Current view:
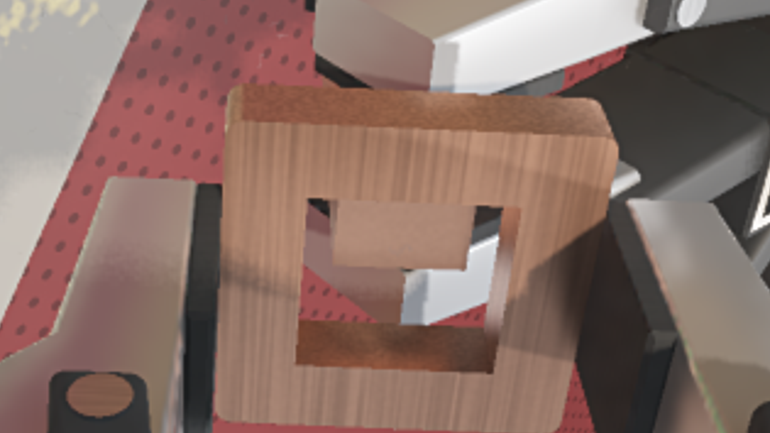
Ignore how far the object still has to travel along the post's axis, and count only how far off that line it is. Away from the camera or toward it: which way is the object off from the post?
away

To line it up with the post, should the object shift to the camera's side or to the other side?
the camera's side

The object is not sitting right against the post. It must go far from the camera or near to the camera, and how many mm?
Near to the camera, by 3.0 mm.

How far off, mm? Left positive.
1.2 mm
